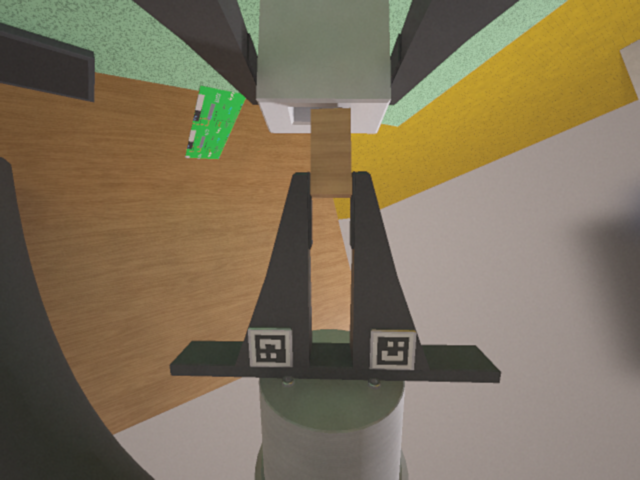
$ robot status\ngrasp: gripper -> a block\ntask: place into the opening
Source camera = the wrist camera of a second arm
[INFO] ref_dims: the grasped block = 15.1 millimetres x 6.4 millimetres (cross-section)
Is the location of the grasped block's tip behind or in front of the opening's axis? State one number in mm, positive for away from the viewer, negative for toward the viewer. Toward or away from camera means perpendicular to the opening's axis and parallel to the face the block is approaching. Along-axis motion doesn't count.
-6.6
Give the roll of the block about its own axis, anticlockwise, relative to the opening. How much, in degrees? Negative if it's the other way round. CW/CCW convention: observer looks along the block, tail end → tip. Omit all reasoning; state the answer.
2
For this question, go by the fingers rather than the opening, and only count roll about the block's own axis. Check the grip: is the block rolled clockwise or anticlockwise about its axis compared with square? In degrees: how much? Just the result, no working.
0°
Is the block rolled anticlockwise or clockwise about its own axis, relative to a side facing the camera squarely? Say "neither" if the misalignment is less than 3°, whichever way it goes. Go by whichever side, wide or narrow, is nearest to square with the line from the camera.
neither
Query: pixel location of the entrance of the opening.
[315, 116]
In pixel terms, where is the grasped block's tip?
[330, 113]
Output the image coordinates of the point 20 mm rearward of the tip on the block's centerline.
[331, 163]
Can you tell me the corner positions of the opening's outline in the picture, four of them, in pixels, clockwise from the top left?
[290, 108], [340, 108], [338, 123], [293, 123]
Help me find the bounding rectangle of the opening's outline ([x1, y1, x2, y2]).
[290, 108, 340, 123]
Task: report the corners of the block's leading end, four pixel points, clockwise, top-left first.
[310, 108], [350, 107], [349, 116], [311, 118]
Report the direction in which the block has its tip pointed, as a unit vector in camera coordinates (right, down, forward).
[-0.01, -1.00, 0.06]
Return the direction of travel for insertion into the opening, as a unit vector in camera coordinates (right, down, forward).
[0.01, -1.00, 0.09]
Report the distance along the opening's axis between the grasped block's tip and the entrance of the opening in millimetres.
2.6 mm
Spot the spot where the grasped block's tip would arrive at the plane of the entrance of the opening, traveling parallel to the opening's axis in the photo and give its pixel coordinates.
[330, 106]
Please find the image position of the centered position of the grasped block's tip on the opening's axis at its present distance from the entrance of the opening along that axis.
[315, 122]
